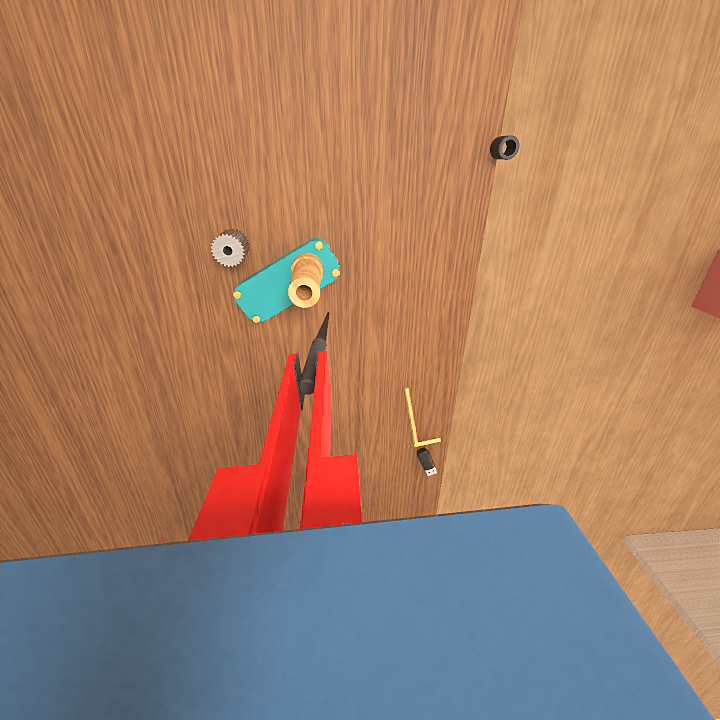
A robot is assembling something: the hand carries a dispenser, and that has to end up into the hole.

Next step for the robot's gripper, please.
Tilt the dispenser's rear end 7 deg to the right, pivoting on its tip. Shift the dispenser 17 mm to the left and 12 mm nearer to the camera. Then slide it straight in.
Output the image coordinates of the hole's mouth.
(304, 292)
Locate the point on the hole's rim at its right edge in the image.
(312, 293)
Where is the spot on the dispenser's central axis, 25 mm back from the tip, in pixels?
(324, 327)
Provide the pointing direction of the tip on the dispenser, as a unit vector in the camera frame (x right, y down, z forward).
[0.02, -0.48, 0.88]
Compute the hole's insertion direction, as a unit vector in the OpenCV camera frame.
[-0.09, -0.49, 0.87]
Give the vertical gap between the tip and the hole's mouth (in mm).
3
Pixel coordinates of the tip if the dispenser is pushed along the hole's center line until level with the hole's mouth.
(328, 311)
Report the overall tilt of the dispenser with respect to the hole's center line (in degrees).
7
